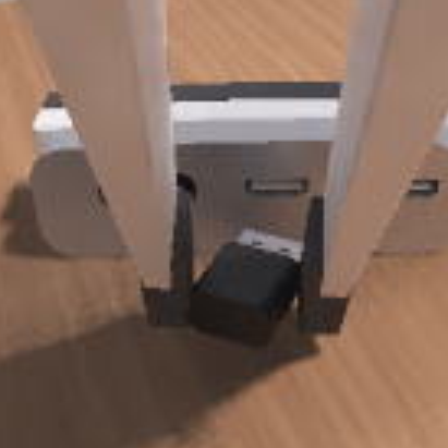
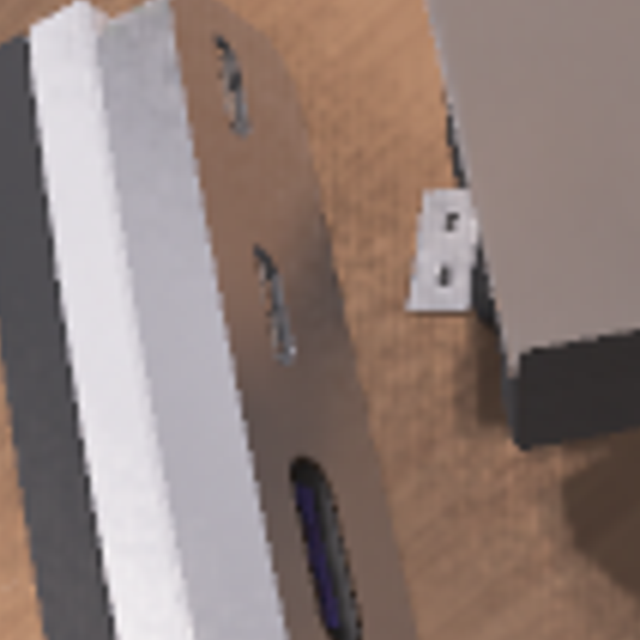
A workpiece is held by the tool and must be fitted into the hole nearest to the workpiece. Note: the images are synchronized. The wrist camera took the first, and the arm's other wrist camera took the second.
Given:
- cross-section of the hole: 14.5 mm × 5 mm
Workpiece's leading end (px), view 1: (276, 245)
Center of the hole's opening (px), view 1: (277, 188)
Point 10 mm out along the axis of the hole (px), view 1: (277, 212)
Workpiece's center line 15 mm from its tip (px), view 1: (250, 284)
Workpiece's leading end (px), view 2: (423, 257)
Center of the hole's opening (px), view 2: (275, 306)
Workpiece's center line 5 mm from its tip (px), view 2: (463, 255)
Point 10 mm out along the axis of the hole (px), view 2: (349, 274)
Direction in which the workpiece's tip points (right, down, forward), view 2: [-0.91, -0.03, 0.42]
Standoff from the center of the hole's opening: 17.9 mm
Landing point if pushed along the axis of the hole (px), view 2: (290, 313)
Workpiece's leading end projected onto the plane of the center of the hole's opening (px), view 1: (276, 200)
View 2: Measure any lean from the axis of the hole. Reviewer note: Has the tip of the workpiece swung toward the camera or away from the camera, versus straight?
The tip has swung 11° away from the camera.
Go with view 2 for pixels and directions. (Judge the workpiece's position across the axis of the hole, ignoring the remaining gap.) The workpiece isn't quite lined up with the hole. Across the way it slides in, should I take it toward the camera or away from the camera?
toward
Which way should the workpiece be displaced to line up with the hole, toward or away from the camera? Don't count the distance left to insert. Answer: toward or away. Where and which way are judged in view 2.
toward
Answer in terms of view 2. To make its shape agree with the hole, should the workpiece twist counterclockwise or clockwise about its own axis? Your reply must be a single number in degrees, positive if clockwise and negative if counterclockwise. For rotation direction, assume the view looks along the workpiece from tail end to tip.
-4
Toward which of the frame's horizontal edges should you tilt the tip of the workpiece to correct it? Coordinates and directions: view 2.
Toward the bottom edge
